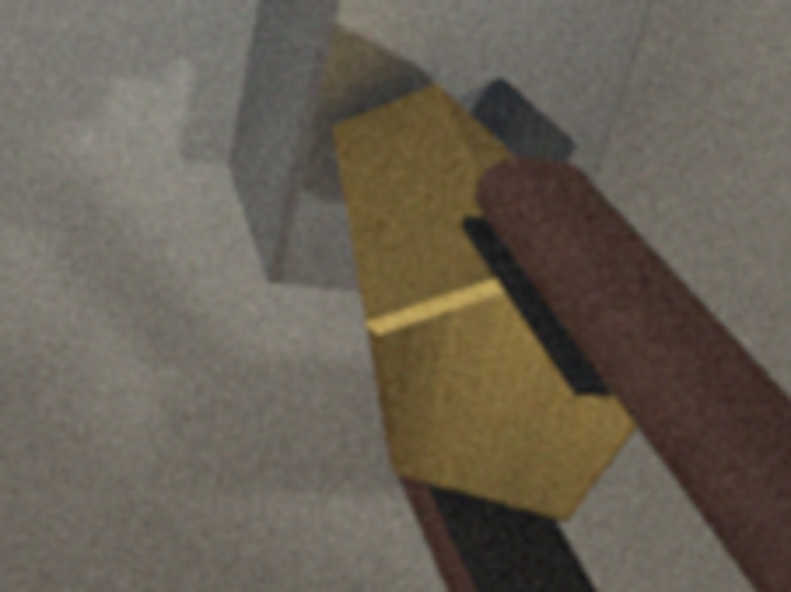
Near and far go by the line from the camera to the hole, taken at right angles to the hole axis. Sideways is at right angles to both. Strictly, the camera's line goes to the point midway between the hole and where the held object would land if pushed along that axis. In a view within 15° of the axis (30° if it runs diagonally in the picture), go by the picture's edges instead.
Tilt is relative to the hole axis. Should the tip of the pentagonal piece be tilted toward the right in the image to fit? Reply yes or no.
no

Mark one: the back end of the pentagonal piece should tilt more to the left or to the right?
right

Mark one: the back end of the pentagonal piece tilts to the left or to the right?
left

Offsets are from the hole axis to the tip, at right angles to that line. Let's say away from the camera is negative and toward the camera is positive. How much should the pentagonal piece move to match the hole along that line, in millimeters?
-10.7 mm

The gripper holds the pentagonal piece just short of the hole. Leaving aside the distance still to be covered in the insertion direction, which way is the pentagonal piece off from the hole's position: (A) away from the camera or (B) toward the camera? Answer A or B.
B

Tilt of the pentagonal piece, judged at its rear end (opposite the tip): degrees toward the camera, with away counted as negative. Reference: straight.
15.5°

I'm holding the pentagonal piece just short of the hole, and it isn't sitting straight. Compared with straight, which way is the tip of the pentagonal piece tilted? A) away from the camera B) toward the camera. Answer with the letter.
A

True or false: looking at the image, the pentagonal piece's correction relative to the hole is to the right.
True
